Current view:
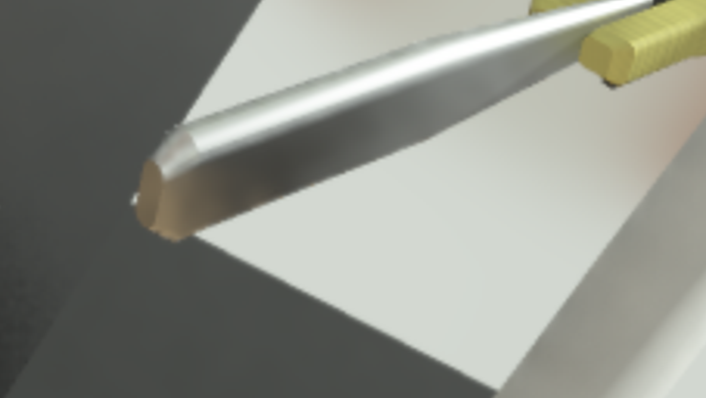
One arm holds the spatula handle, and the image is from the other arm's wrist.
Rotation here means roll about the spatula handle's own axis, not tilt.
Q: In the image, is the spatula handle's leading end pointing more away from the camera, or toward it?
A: Toward

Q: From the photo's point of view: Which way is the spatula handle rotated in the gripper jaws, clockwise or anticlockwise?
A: Clockwise
